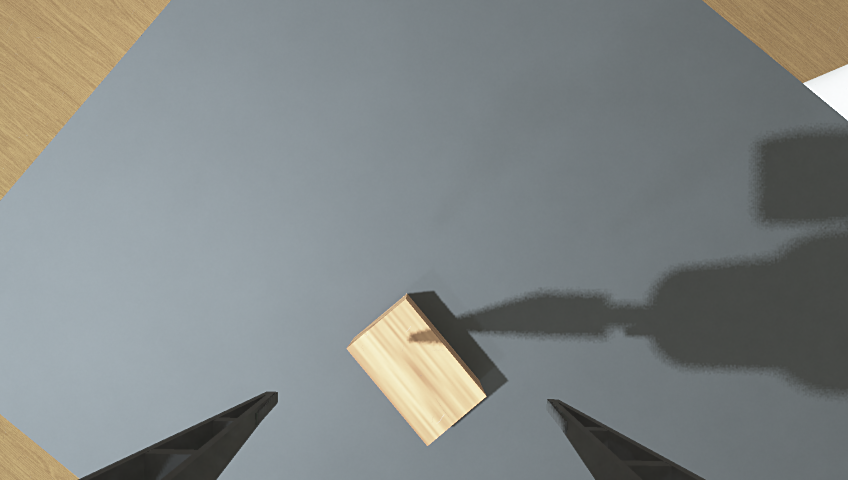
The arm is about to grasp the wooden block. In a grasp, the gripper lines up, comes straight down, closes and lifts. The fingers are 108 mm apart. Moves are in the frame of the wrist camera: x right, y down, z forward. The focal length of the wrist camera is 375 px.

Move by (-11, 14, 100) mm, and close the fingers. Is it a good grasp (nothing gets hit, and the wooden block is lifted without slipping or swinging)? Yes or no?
Yes
